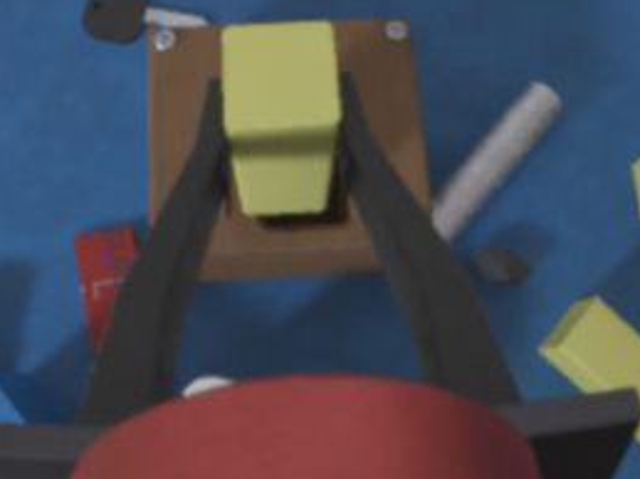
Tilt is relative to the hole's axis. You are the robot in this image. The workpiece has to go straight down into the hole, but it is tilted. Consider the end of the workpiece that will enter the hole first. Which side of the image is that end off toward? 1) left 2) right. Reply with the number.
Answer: 2
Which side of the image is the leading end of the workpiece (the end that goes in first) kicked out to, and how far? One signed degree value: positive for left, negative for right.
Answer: -3°
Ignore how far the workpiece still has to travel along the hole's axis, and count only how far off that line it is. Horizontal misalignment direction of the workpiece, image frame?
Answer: left
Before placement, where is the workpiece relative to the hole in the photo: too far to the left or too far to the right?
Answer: It's too far to the left.
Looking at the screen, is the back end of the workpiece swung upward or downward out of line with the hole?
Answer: upward
